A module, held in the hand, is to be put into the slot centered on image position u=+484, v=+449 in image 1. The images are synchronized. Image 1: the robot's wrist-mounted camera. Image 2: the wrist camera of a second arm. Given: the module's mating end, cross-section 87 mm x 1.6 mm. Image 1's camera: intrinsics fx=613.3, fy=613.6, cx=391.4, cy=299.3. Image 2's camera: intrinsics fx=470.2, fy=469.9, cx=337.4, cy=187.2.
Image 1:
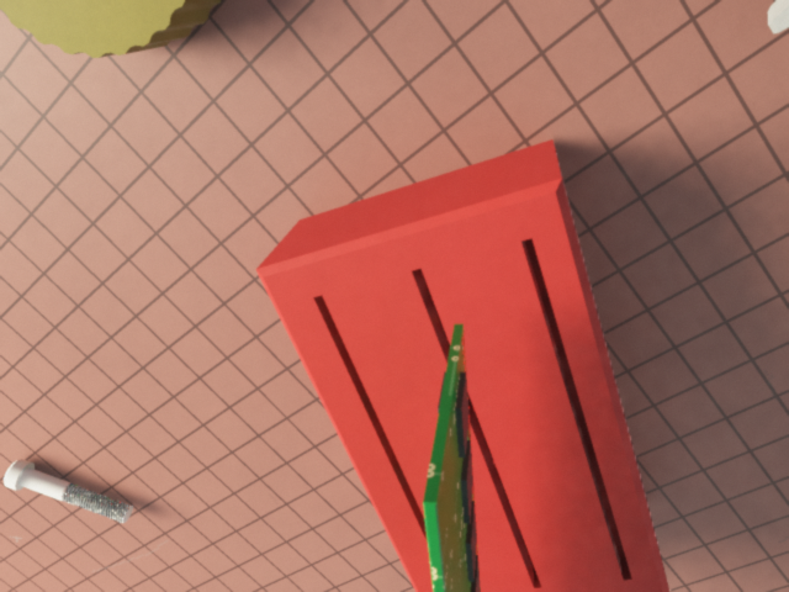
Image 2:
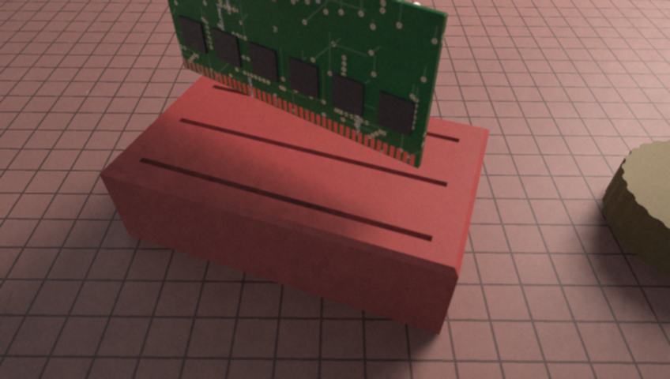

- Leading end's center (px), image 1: (471, 508)
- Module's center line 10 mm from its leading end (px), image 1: (468, 547)
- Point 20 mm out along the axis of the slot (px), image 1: (480, 522)
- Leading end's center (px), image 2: (288, 111)
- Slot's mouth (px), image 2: (304, 149)
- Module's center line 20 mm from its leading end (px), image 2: (283, 50)
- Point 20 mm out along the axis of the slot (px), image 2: (300, 94)
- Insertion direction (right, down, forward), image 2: [-0.01, 0.70, 0.71]
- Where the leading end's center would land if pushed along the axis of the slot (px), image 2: (290, 137)
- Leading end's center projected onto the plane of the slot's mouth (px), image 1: (474, 474)

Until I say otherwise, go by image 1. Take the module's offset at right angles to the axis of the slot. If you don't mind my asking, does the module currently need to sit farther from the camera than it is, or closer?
closer

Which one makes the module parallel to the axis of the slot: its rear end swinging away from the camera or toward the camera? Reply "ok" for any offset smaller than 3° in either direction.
ok

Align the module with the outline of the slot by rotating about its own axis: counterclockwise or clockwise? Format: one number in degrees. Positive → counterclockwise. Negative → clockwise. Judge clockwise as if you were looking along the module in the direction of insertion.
14

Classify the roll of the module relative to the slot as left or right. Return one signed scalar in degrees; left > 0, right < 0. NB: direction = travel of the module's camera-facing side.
-14

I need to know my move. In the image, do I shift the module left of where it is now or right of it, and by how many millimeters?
Right of it, 1.8 mm

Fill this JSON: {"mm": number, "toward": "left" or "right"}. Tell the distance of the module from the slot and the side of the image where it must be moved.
{"mm": 1.8, "toward": "right"}
